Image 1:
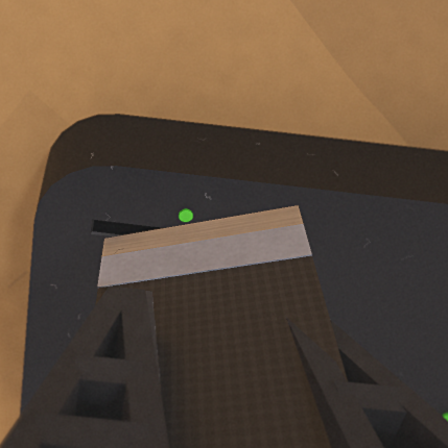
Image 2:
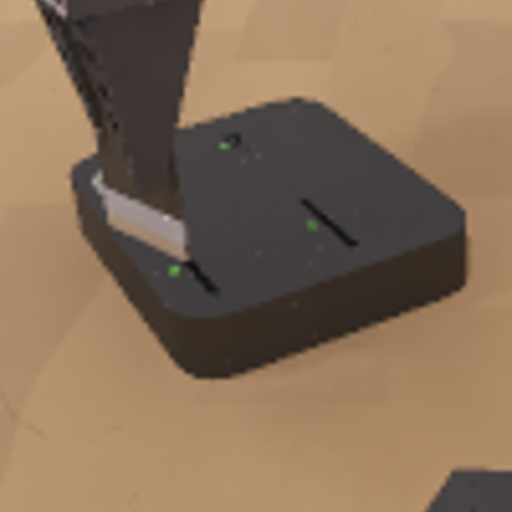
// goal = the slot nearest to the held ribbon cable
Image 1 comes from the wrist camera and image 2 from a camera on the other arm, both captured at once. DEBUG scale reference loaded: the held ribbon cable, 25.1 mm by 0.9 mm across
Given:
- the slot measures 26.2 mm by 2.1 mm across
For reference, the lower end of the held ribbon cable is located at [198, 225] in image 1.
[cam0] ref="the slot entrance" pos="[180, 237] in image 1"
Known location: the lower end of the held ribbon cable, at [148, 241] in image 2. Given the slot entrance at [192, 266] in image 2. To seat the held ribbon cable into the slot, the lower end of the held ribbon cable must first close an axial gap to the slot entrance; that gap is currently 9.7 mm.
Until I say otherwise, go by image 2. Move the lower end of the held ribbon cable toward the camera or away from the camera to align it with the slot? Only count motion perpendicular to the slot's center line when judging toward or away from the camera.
Away

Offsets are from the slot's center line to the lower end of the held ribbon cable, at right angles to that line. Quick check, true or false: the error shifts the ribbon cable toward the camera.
True

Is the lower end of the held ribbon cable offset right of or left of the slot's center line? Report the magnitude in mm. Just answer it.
Left, 9 mm

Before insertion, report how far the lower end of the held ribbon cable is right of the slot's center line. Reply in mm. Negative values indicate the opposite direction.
-9

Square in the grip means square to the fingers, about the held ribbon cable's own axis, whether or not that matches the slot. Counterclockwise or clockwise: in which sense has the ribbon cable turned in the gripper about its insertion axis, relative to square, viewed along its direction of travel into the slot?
Counterclockwise

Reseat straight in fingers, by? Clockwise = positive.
+22°

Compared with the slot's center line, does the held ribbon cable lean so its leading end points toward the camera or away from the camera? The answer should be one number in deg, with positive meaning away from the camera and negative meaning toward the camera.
+3

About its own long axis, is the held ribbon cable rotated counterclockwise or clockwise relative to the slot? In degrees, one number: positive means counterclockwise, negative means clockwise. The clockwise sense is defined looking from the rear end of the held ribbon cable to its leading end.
+22

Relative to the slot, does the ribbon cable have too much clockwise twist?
No.

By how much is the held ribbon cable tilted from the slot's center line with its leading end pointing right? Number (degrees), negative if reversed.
-1
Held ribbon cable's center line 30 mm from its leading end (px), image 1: [208, 411]
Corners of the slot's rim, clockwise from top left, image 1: [93, 221], [271, 242], [267, 253], [92, 232]
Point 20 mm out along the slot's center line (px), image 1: [190, 333]
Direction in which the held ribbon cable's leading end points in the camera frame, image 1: [0.14, -0.50, 0.85]
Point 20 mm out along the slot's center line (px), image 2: [180, 188]
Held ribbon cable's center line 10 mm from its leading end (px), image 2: [142, 203]
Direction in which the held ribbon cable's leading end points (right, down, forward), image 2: [0.03, 0.82, 0.57]
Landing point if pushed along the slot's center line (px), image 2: [154, 278]
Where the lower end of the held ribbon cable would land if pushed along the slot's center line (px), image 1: [192, 185]
